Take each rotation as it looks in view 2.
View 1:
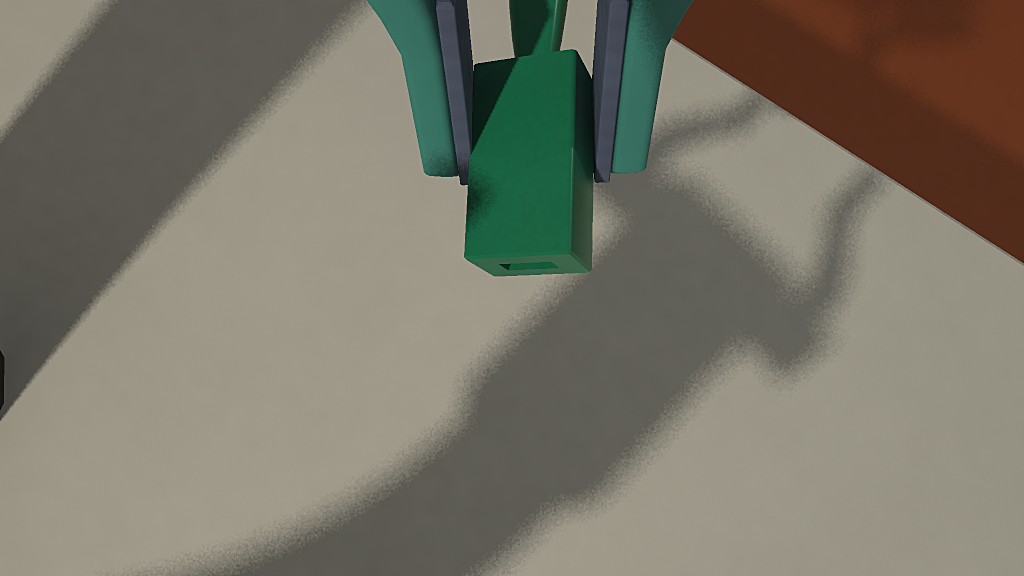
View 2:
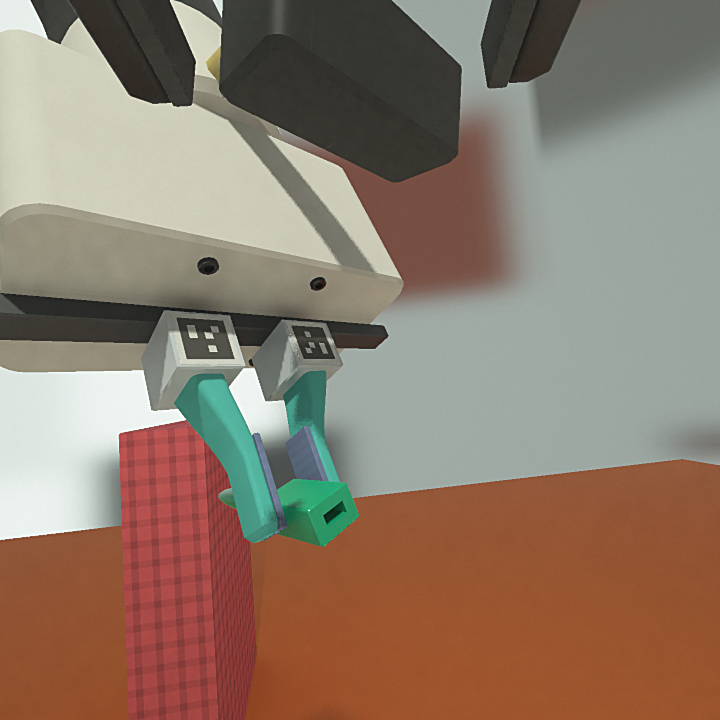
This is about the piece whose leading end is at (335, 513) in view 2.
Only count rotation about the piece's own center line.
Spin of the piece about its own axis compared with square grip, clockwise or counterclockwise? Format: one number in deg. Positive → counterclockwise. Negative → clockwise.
18
